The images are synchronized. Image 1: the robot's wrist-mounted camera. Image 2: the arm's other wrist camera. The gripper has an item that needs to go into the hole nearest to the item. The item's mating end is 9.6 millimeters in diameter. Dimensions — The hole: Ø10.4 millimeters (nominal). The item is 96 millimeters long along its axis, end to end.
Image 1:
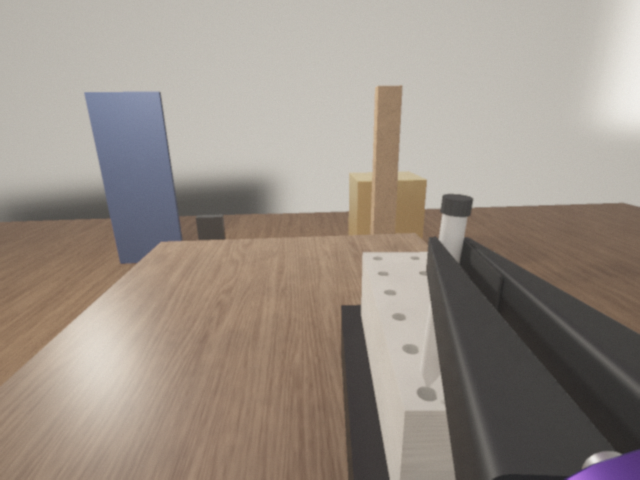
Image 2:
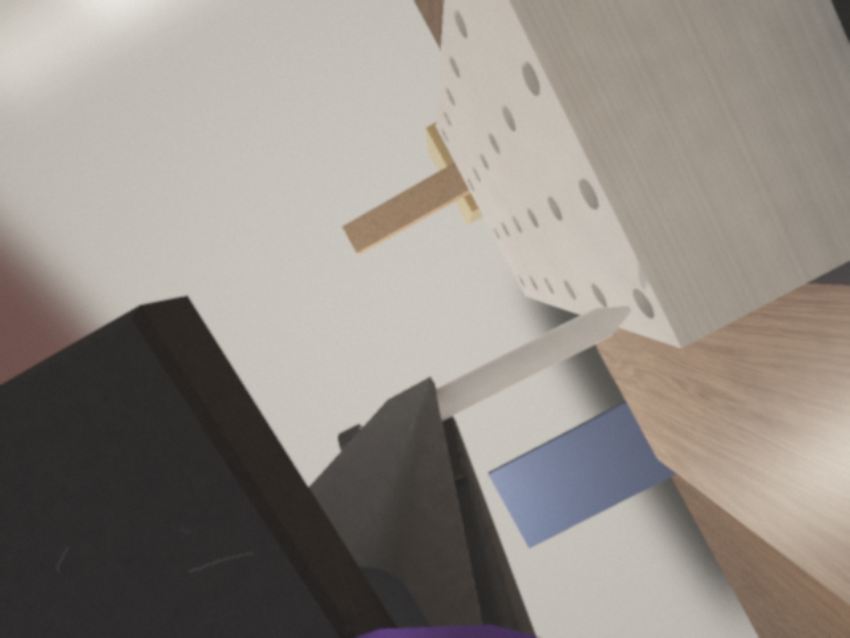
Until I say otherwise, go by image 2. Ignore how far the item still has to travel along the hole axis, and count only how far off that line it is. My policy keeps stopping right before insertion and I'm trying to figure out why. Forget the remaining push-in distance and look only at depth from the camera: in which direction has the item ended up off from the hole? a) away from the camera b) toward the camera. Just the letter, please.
a
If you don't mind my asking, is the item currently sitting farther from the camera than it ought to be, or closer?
farther
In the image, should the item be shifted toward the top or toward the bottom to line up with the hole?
Toward the bottom
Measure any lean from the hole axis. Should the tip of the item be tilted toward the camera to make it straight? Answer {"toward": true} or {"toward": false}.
{"toward": true}
